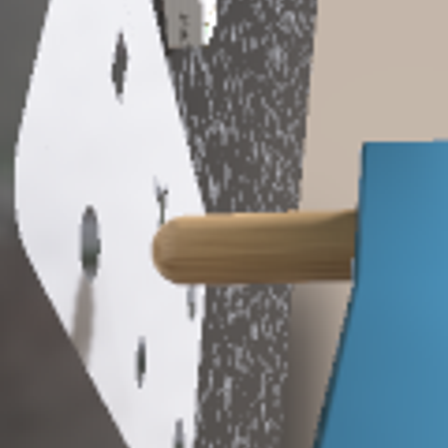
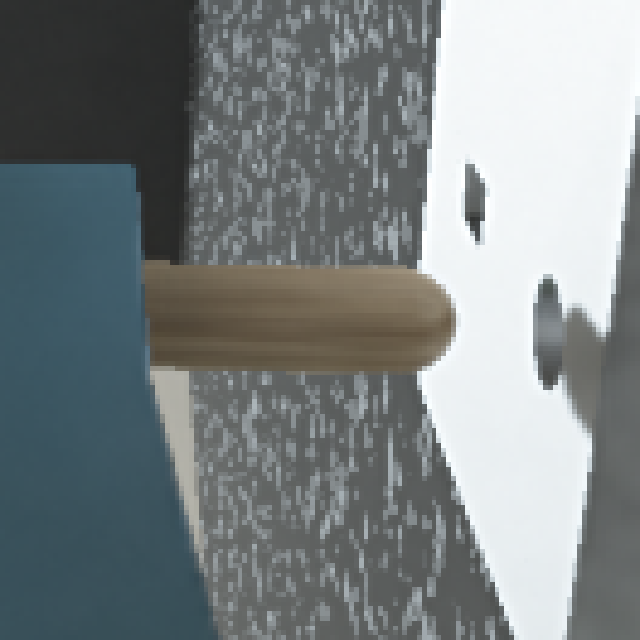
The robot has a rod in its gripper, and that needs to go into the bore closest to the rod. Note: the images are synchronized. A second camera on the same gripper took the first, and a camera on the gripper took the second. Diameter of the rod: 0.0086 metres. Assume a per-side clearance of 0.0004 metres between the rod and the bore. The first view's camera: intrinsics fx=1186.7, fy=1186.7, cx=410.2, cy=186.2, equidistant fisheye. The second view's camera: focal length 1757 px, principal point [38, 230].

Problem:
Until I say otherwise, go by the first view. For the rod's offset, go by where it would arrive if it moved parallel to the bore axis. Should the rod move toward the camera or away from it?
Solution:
toward
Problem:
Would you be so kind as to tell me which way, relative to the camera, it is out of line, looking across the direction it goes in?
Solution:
Away from the camera
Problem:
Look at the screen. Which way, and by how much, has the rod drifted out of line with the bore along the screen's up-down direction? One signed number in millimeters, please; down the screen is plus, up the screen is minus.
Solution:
+1 mm
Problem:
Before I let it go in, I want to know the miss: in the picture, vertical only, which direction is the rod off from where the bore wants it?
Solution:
Down
